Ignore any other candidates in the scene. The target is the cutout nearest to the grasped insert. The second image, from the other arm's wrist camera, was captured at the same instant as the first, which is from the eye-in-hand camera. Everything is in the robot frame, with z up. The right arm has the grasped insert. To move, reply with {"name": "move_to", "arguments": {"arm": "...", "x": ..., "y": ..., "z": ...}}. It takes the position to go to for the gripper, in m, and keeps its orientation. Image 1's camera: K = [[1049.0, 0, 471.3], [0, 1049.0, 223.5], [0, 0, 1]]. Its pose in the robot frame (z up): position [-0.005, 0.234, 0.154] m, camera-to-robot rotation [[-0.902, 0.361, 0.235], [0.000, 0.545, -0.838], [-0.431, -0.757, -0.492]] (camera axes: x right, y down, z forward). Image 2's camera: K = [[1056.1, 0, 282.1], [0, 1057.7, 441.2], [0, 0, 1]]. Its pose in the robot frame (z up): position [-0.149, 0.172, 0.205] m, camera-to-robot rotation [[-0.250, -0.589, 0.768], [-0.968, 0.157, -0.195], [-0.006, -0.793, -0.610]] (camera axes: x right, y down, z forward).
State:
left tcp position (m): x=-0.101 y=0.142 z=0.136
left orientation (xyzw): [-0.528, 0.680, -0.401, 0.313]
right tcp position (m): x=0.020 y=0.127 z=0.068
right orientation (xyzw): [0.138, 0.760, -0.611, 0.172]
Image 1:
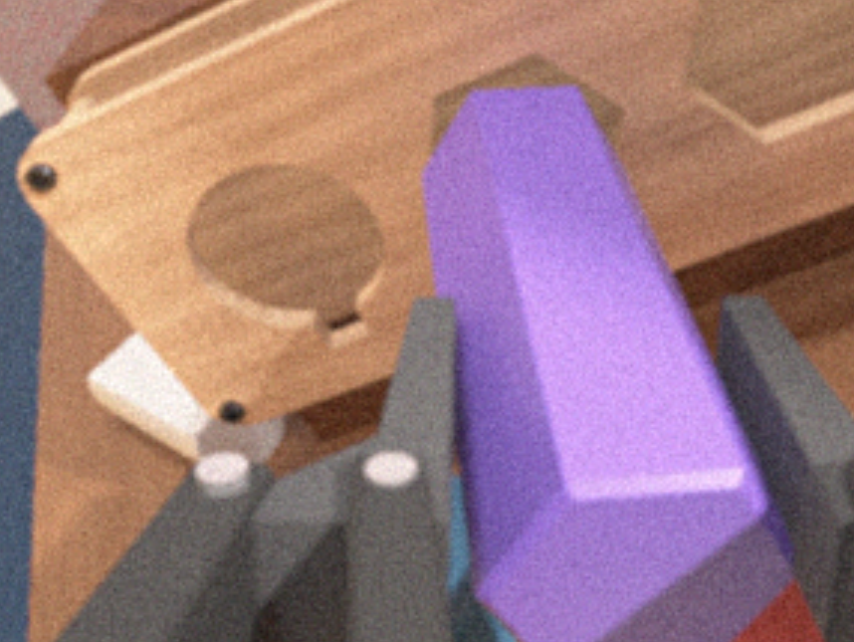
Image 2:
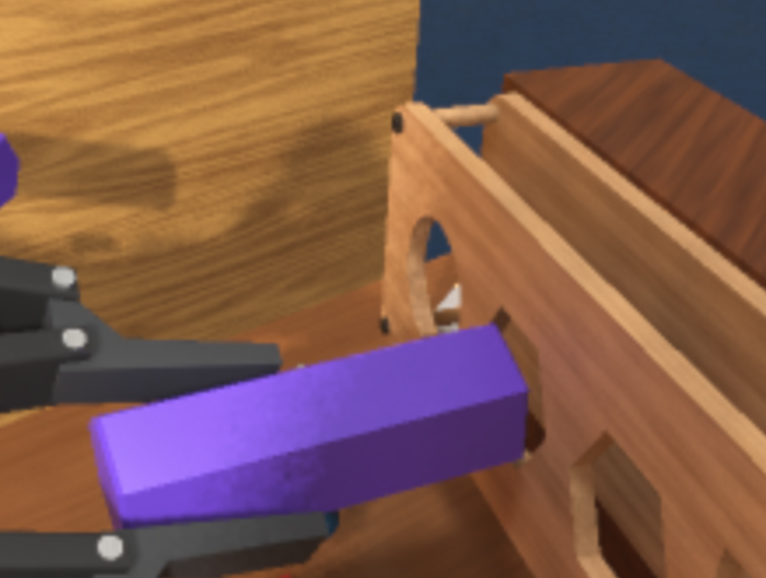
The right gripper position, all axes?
x=0.020 y=0.127 z=0.068
